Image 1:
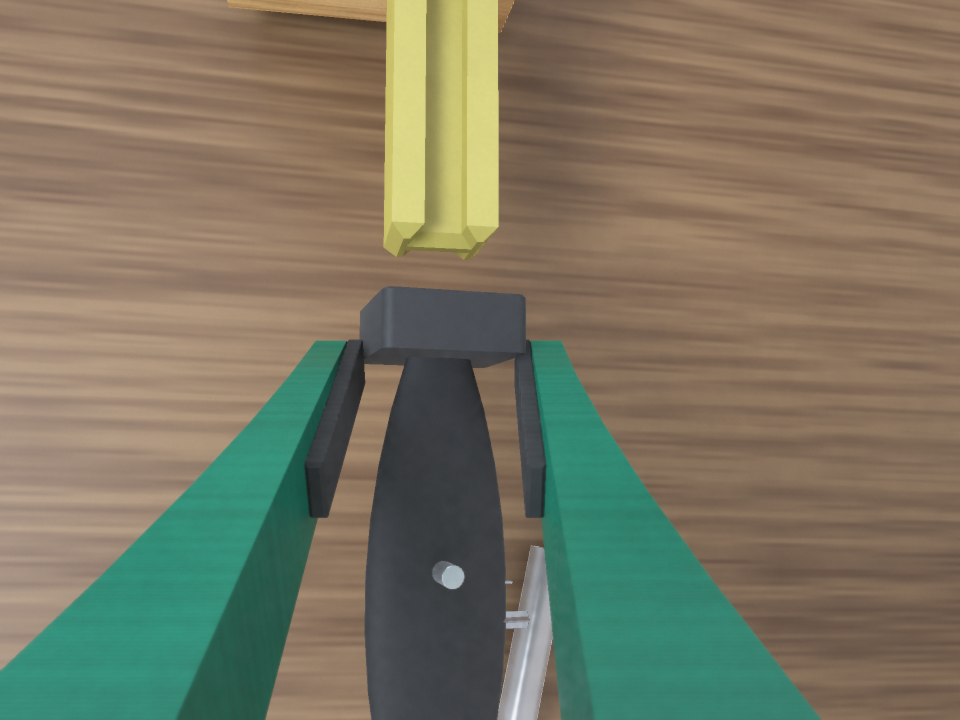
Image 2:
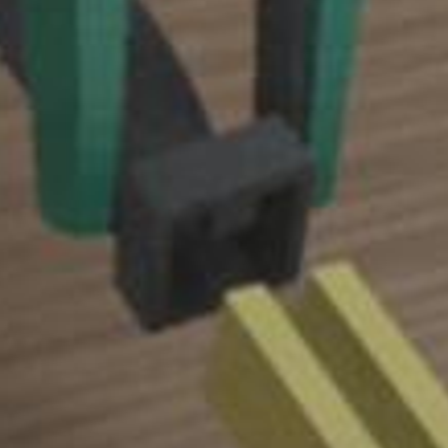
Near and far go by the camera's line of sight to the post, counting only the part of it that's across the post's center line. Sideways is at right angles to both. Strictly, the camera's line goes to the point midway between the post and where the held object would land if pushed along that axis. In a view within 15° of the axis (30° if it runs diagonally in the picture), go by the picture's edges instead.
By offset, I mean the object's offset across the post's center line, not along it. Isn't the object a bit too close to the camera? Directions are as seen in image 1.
Yes
